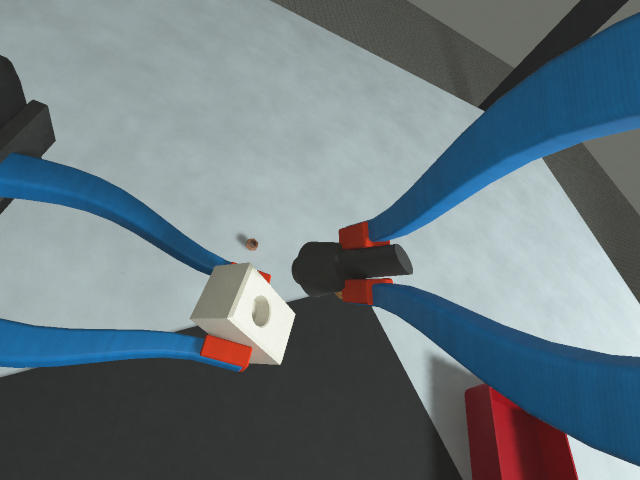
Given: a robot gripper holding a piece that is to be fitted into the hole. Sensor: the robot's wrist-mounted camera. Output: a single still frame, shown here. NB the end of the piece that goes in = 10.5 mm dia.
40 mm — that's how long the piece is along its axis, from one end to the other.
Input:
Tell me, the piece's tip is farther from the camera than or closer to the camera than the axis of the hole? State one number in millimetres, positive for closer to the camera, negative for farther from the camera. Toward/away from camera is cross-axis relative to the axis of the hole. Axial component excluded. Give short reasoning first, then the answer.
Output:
Tip at (300, 270), hole at (261, 310)
Gap along the axis ≈ 12.0 mm
Pushed straight in, it lands at (272, 272)
Its miss has a component of 12.2 px farther from the camera
Scale that way ≈ 1.61 px/mm
Offset = 12.2 / 1.61 = 7.6 mm
=> -7.6

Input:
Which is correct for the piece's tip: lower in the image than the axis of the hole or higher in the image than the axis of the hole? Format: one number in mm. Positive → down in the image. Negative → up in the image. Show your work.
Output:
Tip at (300, 270), hole at (261, 310)
Gap along the axis ≈ 12.0 mm
Pushed straight in, it lands at (272, 272)
Its miss has a component of 37.0 px up in the image
Scale that way ≈ 2.8 px/mm
Offset = 37.0 / 2.8 = 13.2 mm
=> -13.2

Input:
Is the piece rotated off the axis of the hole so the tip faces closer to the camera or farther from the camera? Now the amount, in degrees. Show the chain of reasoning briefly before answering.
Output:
If it were straight, the piece would be seen about 60° from end-on
It's seen about 50° from end-on
Its back end leans 60 - 50 = 10° closer to the camera, so its tip points farther from the camera
=> farther, 10°
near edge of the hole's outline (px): (252, 311)
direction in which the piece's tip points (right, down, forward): [-0.80, 0.13, 0.59]
